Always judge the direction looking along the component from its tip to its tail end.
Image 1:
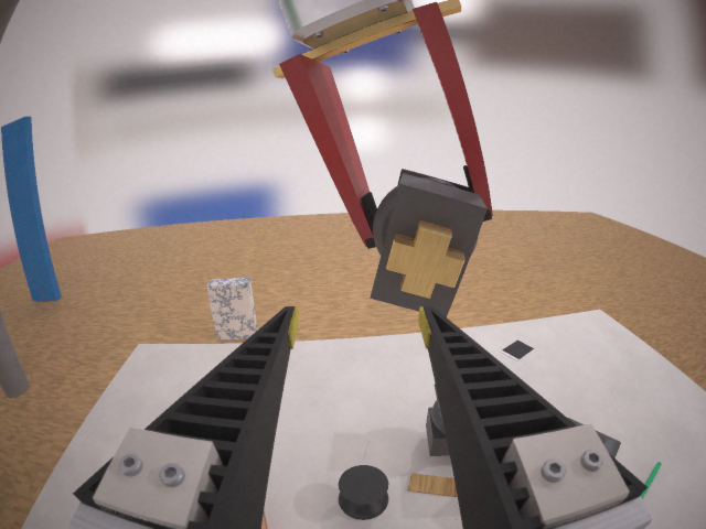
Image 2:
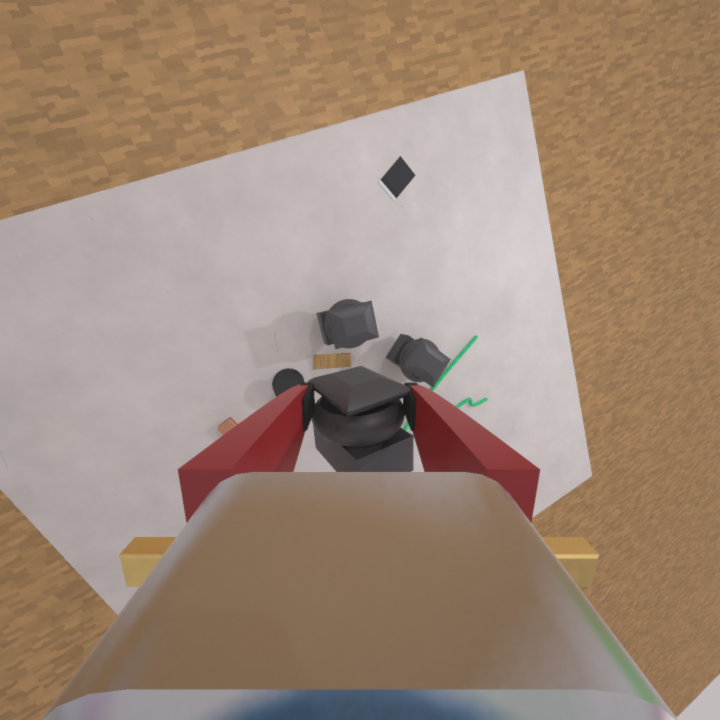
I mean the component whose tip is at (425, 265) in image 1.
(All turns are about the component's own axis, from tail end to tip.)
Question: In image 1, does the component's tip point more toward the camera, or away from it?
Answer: toward
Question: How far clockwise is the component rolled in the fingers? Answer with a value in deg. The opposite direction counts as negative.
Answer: 32
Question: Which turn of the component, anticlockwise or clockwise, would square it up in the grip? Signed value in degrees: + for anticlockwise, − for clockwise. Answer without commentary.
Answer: 32
